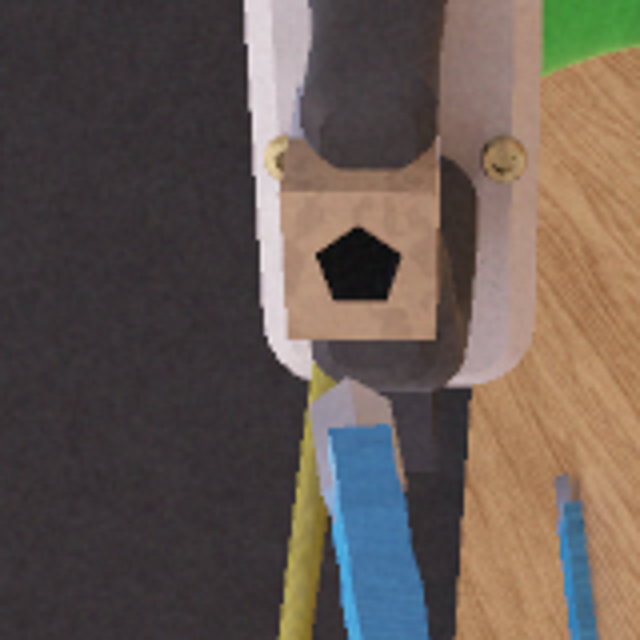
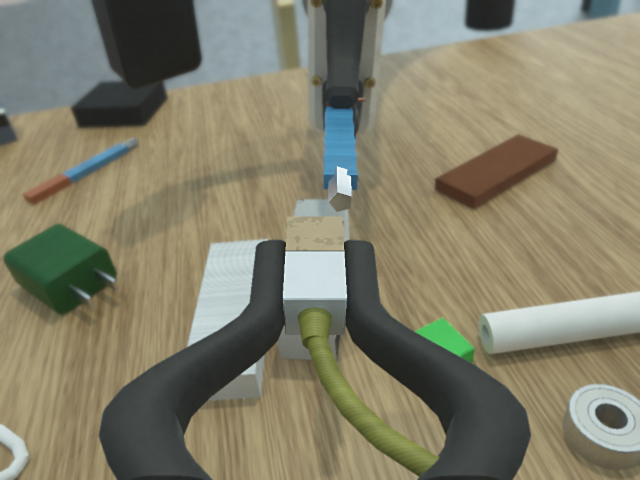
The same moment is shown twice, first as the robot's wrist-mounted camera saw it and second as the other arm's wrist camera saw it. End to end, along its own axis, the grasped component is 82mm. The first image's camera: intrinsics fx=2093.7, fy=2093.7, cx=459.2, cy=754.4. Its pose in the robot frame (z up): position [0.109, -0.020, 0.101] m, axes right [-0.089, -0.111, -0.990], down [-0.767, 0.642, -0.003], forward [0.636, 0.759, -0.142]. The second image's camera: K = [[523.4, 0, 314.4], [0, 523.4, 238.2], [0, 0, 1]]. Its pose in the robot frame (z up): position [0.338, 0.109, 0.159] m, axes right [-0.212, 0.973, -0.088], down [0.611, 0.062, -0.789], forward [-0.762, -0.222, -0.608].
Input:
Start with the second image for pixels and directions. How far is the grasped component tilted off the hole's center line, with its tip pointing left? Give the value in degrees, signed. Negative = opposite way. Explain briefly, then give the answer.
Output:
Tip at (341, 202)
50 mm back along its center line: (338, 119)
If it were straight, that would be at (335, 100)
The difference has a component of 3.4 px right
At about 3.1 px/mm, that's 3.4 / 3.1 = 1.1 mm
Its rear end leans asin(1.1 / 50) = 1° that way, so its tip points left
Answer: 1
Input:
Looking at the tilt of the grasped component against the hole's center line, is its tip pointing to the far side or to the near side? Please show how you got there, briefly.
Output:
Tip at (341, 202)
50 mm back along its center line: (338, 119)
If it were straight, that would be at (335, 100)
The difference has a component of 18.0 px to the far side
At about 2.75 px/mm, that's 18.0 / 2.75 = 6.5 mm
Its rear end leans asin(6.5 / 50) = 7° that way, so its tip points to the near side
Answer: Near side
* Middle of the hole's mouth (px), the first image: (359, 267)
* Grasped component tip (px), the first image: (349, 412)
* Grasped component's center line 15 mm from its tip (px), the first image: (367, 518)
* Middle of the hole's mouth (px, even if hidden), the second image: (314, 235)
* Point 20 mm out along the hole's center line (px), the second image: (314, 182)
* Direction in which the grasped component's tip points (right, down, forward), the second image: [-0.03, 0.60, -0.80]
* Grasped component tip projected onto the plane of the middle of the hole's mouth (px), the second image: (342, 234)
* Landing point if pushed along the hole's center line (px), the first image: (355, 342)
